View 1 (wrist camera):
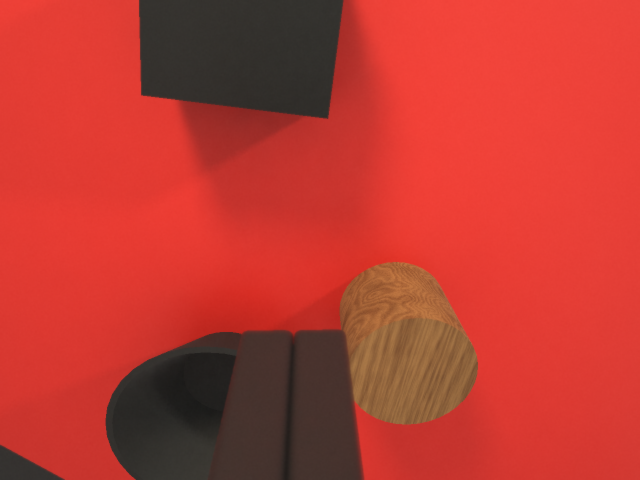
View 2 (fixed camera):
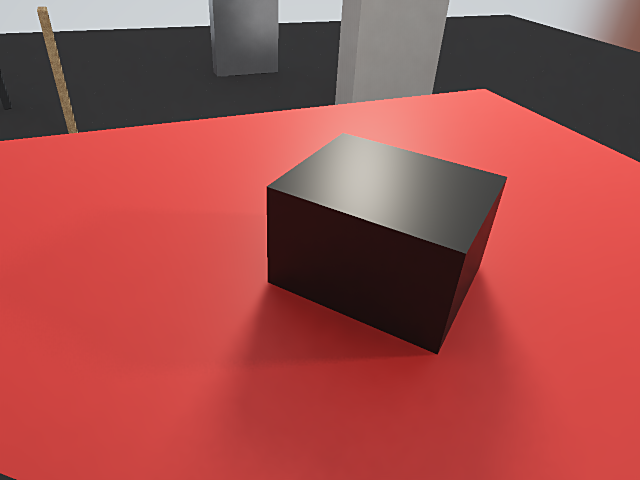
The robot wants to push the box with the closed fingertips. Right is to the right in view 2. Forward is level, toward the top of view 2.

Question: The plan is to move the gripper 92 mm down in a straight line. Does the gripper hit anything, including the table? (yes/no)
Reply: no
